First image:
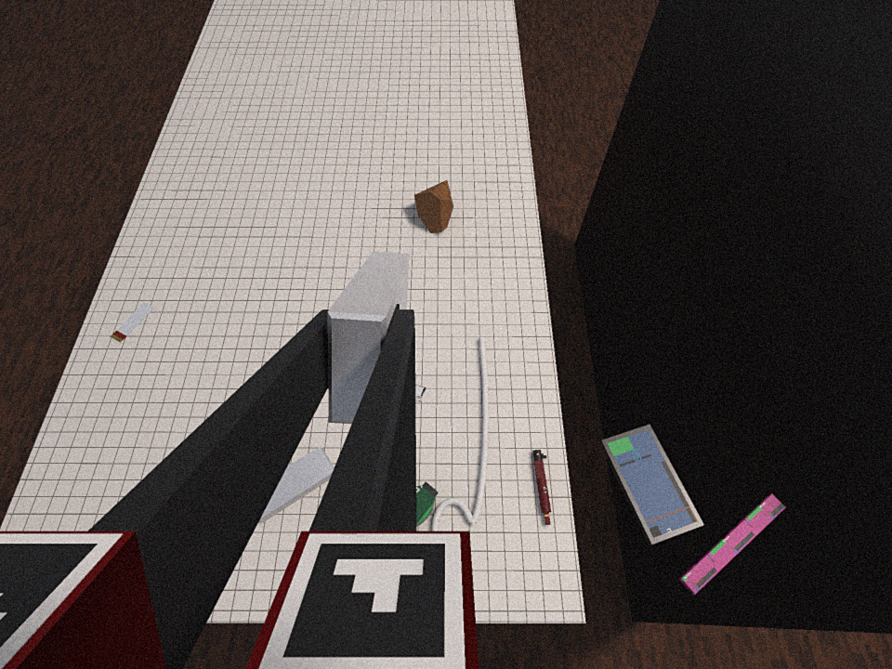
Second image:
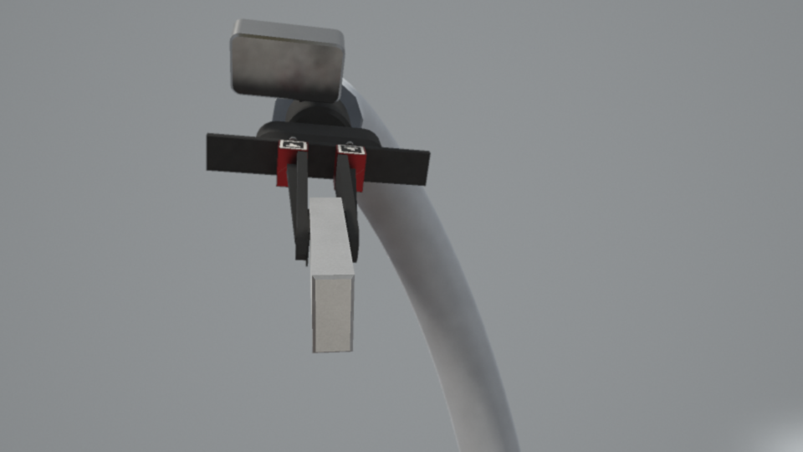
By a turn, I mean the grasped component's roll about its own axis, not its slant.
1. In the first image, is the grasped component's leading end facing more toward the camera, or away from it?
away
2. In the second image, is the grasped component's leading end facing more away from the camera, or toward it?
toward
